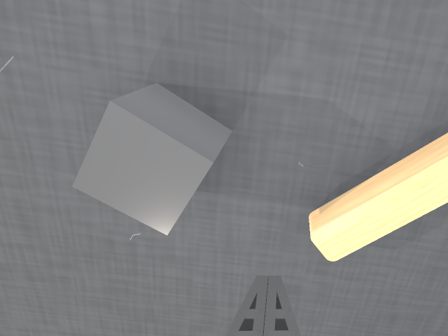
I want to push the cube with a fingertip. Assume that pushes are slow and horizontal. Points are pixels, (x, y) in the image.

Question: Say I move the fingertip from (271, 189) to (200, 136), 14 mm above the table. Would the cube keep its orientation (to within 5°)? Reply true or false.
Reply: false
